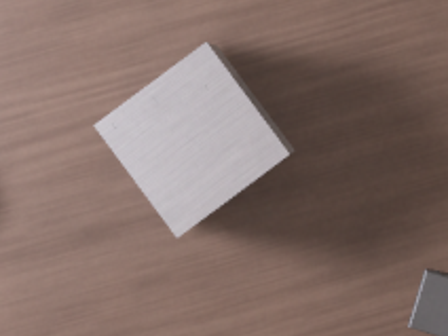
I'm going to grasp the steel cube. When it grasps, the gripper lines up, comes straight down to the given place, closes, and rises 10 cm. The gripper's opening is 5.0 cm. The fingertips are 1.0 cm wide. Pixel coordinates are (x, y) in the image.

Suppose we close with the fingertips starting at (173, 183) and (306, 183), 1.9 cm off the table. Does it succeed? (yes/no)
no
